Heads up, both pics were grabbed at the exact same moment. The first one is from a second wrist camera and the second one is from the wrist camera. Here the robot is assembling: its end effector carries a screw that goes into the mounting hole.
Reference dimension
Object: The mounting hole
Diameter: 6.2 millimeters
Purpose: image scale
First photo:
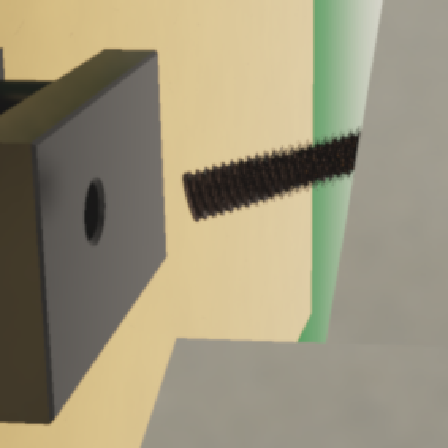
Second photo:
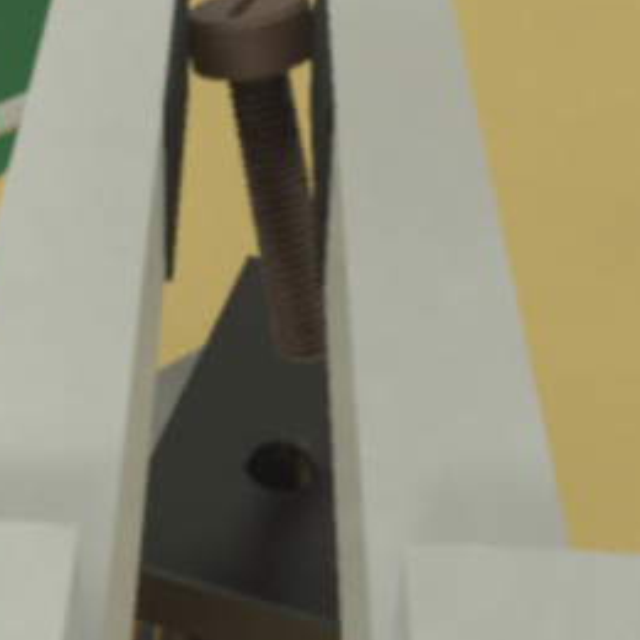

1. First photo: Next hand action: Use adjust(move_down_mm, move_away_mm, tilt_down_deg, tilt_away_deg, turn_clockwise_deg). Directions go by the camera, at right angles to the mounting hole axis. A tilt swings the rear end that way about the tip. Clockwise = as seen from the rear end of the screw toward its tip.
adjust(1.7, -6.5, 17, -5, 0)
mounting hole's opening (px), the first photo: (95, 211)
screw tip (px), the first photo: (189, 197)
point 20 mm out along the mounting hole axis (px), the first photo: (283, 216)
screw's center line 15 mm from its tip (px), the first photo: (320, 162)
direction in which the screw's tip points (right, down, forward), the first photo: [-0.96, 0.26, -0.02]
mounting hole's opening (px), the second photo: (281, 461)
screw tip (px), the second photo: (307, 347)
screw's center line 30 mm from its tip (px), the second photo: (252, 47)
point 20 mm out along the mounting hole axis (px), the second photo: (287, 295)
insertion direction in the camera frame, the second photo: [0.02, 0.87, 0.49]
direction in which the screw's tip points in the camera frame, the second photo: [0.19, 0.95, 0.25]
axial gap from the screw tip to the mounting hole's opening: 8.5 mm
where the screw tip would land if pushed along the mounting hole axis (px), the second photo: (304, 413)
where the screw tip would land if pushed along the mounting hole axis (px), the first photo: (113, 195)
